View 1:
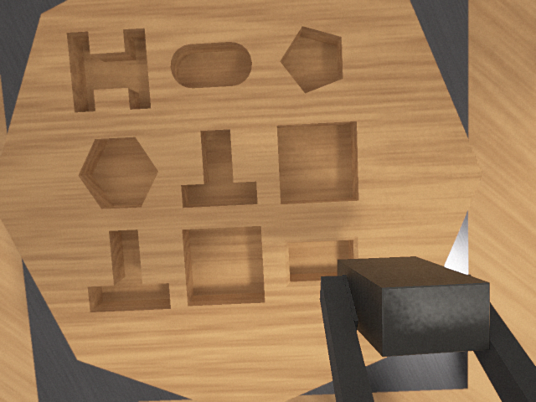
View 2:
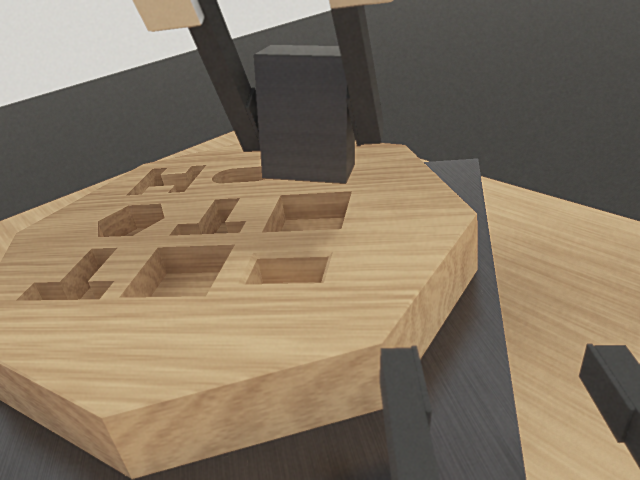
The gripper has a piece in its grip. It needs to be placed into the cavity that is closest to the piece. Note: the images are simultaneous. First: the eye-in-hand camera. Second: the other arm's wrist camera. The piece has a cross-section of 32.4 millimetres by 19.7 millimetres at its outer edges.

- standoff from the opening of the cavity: 42.6 mm
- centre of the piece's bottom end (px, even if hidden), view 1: (376, 282)
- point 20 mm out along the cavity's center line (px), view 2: (277, 226)
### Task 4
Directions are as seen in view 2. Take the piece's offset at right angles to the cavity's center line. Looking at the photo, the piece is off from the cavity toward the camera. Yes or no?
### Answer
Yes
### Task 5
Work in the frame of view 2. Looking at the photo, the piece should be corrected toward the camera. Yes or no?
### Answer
No
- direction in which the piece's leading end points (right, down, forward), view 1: [-0.10, -0.03, 0.99]
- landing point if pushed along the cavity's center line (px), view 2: (325, 263)
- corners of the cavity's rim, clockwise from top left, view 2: (256, 255), (328, 252), (320, 280), (243, 281)
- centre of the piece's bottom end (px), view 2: (309, 172)
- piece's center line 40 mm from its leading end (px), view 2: (306, 66)
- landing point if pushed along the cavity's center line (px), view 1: (354, 256)
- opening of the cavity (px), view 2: (286, 267)
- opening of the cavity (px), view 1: (321, 262)
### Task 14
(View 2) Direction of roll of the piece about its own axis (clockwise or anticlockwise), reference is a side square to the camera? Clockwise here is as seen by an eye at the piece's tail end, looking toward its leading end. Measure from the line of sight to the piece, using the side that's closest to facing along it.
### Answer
clockwise
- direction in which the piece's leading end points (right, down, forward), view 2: [0.02, 0.88, 0.47]
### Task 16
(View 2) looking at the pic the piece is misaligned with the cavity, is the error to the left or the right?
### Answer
to the right
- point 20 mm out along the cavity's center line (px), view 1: (327, 273)
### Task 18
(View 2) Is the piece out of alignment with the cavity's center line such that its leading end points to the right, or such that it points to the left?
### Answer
left
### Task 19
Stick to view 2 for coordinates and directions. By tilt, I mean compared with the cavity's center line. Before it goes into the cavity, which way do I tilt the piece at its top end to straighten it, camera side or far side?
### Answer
Camera side
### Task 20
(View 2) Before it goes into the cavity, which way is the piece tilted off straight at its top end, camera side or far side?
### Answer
Far side
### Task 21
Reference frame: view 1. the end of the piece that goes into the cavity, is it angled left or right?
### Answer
left
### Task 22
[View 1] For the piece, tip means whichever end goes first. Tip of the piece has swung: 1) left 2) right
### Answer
1
